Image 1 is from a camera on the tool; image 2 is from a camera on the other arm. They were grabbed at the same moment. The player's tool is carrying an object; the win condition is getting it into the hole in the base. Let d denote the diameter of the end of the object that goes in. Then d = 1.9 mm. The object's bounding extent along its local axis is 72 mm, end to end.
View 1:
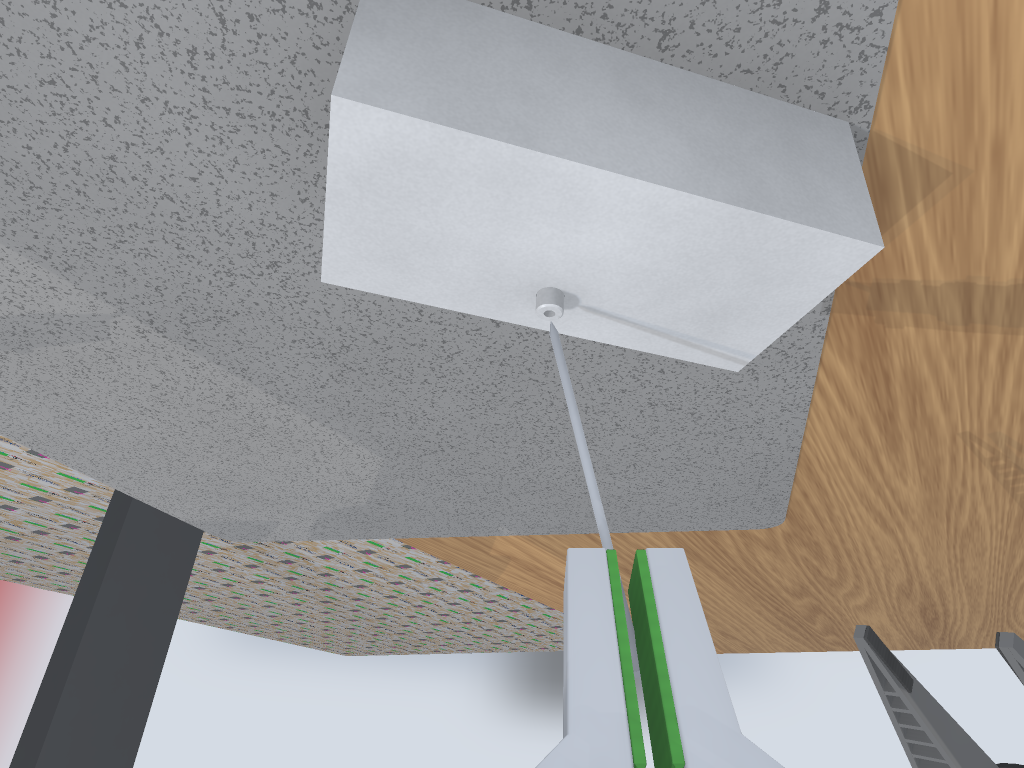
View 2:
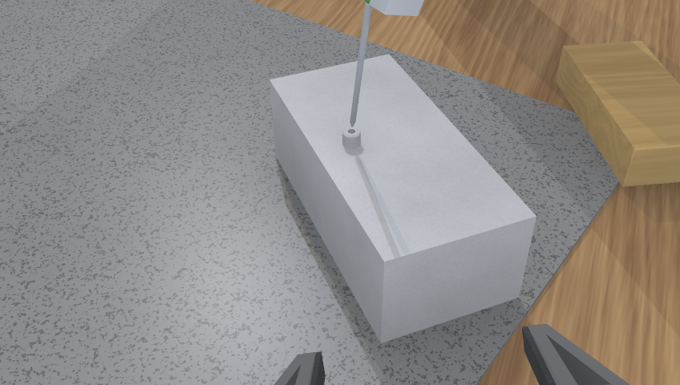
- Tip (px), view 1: (551, 321)
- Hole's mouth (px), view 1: (549, 313)
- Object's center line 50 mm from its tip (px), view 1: (608, 551)
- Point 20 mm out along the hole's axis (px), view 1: (546, 393)
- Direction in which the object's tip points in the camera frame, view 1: [-0.19, -0.89, 0.40]
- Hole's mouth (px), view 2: (351, 131)
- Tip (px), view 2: (352, 127)
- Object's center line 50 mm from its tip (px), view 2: (367, 11)
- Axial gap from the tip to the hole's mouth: 2 mm
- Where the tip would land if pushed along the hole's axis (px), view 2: (352, 132)
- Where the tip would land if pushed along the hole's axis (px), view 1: (551, 314)
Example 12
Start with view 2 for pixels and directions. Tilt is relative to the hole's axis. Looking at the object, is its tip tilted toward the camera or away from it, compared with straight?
away
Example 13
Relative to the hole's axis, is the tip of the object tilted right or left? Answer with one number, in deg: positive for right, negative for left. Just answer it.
-5
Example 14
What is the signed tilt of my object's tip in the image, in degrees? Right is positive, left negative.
-5°
